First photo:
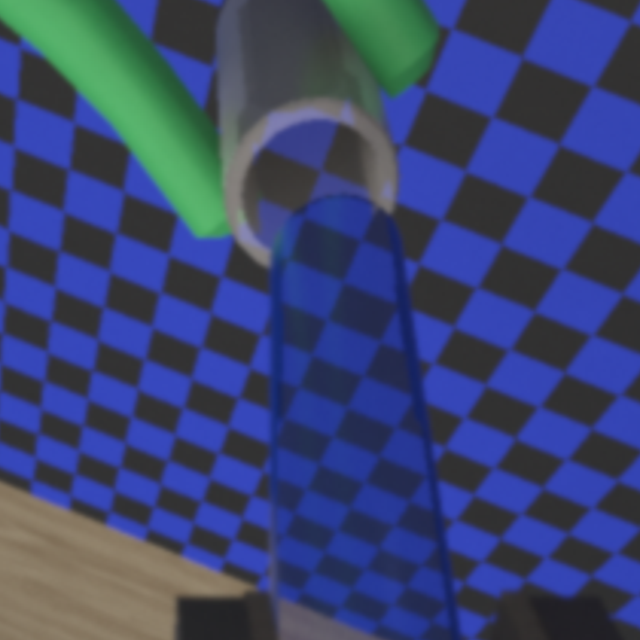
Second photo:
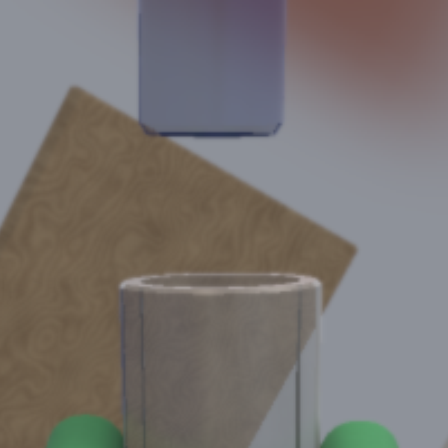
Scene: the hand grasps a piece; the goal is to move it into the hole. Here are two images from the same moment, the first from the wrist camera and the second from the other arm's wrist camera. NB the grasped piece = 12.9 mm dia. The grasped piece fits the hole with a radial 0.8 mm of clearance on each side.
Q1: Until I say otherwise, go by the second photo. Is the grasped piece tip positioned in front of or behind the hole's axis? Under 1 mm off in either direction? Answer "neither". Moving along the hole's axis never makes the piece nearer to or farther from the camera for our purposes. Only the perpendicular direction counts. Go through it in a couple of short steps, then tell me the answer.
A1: The second photo: tip at x=210, y=134, hole at x=220, y=280
The first photo: tip at x=335, y=256, hole at x=311, y=192
Let g be the gap along the axis, d the offset away from the second photo's camera, and s the offset to the right in the second photo
s ≈ -0.7 mm
In the second photo it looks 12.9 mm out along the axis: 1.0 g + 0.08 d = 12.9
In the first photo it looks 6.2 mm out along the axis: 0.41 g + 0.8 d + 0.43 s = 6.2
Solving: g = 12.8 mm, d = 1.6 mm
Answer: Behind
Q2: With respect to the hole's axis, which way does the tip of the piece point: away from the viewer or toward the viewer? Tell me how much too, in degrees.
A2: 3 degrees away
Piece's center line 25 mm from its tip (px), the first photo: x=345, y=387
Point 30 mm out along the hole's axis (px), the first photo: x=333, y=341
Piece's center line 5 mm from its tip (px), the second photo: x=211, y=76
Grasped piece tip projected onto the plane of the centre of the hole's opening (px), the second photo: x=212, y=279
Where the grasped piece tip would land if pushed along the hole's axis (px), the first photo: x=325, y=198
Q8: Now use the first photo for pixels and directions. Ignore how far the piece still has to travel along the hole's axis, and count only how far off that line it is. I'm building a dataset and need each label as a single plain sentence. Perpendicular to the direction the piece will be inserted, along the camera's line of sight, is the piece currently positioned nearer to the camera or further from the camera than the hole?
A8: It is positioned further from the camera.
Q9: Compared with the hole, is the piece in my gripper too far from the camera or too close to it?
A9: It's too far from the camera.
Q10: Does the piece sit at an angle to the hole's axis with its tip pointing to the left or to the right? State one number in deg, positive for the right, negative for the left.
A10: 2
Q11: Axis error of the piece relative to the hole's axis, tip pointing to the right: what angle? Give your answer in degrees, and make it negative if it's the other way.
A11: 2
